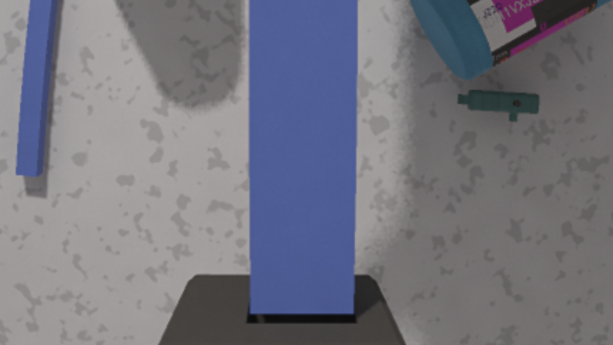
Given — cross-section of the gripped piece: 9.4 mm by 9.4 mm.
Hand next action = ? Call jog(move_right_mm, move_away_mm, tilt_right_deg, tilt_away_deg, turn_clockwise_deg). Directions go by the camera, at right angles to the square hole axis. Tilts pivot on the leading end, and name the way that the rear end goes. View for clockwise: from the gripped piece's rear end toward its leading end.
jog(0.0, 0.0, 0, 0, 0)

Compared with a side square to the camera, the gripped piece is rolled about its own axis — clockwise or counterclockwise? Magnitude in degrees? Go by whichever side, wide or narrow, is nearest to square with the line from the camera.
1 degree counterclockwise
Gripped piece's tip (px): [300, 299]
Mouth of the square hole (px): [300, 307]
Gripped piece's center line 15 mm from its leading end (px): [301, 144]
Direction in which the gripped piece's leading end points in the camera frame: [0.00, 0.97, 0.24]
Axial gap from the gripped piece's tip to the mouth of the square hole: 0.08 cm
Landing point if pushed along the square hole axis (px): [300, 307]
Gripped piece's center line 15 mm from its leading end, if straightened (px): [301, 144]
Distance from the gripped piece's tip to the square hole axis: 0.00 cm
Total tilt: 0 degrees
